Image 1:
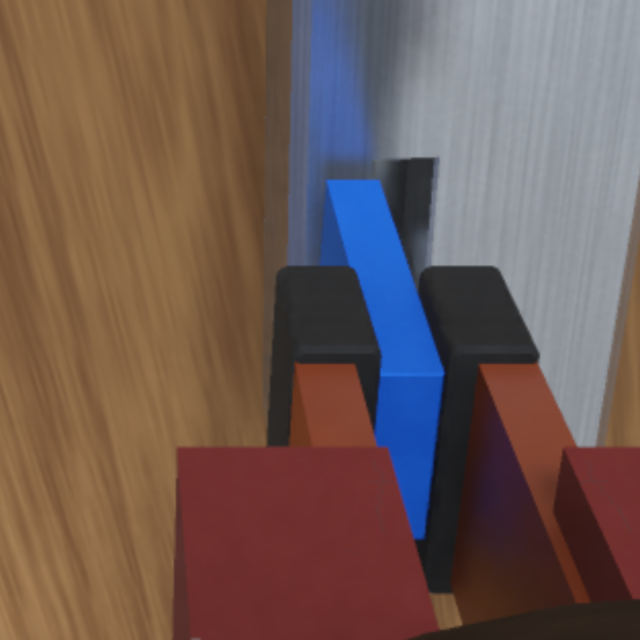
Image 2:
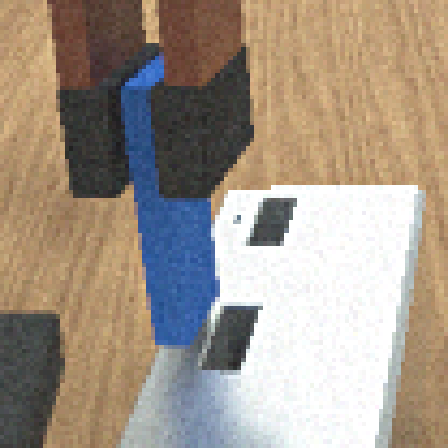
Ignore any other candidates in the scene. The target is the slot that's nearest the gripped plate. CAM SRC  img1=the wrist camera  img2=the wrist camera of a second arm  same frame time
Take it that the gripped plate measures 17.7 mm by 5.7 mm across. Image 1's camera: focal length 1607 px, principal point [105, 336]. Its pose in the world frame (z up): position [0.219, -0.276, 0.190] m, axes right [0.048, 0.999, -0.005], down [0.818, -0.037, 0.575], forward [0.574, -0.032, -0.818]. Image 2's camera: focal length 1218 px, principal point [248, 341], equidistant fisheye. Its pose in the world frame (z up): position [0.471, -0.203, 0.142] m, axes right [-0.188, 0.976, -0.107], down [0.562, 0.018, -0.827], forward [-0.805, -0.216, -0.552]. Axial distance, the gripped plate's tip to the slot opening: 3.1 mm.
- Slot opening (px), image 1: [400, 233]
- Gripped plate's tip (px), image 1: [346, 252]
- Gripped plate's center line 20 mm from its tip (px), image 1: [370, 341]
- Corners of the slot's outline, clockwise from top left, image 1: [376, 163], [435, 160], [424, 300], [368, 303]
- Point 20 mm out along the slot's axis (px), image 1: [429, 336]
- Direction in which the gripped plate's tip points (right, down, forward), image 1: [0.01, -0.49, 0.87]
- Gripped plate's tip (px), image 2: [188, 319]
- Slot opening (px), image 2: [230, 336]
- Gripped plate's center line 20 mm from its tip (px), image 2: [174, 203]
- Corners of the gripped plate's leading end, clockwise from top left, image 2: [187, 294], [220, 295], [189, 347], [154, 345]
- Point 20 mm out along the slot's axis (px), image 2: [215, 226]
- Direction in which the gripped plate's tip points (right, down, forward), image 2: [0.09, 0.88, 0.47]
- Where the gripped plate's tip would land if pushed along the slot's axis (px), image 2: [191, 336]
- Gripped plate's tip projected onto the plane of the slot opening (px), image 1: [343, 237]

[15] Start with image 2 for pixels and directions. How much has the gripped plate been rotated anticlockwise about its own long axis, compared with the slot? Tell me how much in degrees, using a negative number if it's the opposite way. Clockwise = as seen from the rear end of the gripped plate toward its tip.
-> -3

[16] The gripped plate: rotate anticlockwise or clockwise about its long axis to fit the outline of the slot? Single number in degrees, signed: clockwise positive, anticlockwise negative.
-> -3

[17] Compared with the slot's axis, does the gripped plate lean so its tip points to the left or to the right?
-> Left

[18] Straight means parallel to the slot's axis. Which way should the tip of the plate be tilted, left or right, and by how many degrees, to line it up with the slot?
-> Right, 2 degrees

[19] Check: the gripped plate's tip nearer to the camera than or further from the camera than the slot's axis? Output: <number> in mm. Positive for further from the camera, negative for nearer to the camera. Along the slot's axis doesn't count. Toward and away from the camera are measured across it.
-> 2

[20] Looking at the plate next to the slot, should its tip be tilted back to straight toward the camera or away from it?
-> Its tip should be tilted back away from the camera.
